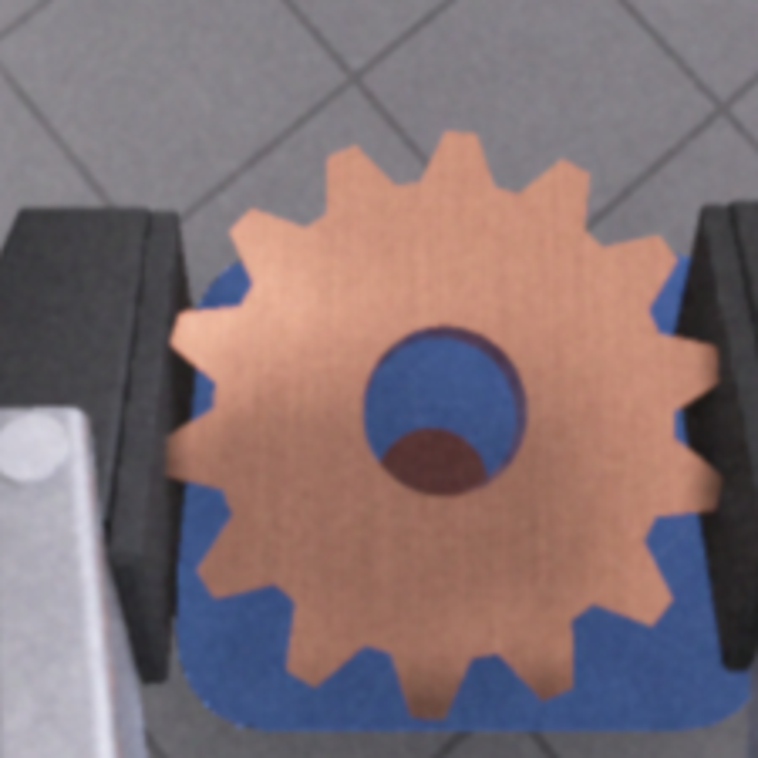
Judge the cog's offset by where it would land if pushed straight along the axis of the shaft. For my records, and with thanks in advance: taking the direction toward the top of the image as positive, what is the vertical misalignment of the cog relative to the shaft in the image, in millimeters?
+5 mm
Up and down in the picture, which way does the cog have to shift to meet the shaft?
Down
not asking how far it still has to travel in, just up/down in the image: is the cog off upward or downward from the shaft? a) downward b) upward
b
